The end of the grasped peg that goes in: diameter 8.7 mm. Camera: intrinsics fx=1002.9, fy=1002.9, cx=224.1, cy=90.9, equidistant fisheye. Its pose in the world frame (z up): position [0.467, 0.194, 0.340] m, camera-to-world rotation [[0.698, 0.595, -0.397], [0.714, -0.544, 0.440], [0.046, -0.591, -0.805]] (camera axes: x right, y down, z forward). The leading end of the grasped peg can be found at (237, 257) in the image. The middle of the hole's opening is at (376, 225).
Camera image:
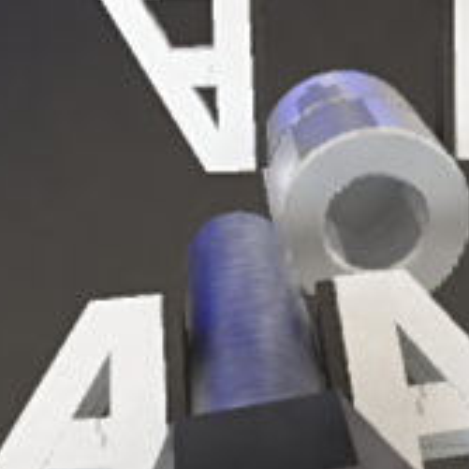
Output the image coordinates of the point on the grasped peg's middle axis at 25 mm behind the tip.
(261, 415)
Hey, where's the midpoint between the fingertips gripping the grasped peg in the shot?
(249, 303)
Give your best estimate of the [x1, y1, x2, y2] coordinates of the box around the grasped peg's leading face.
[195, 218, 279, 295]
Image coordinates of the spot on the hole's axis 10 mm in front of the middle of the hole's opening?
(396, 270)
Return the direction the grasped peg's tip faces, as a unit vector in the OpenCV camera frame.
[-0.05, -0.23, 0.97]
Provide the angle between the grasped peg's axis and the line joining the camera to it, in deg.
23°
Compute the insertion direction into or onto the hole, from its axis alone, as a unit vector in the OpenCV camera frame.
[-0.02, -0.23, 0.97]
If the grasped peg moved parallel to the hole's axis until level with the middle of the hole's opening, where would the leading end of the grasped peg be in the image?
(235, 236)
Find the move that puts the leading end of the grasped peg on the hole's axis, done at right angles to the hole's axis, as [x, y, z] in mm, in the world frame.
[8.1, 9.4, 1.1]
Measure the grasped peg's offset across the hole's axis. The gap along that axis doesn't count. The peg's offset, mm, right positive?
-12 mm
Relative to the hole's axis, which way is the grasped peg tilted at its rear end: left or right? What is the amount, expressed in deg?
Right, 1°
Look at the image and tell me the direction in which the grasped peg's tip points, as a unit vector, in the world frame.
[-0.56, 0.52, -0.65]
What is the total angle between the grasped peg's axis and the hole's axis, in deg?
1°
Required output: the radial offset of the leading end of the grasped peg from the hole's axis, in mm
12 mm
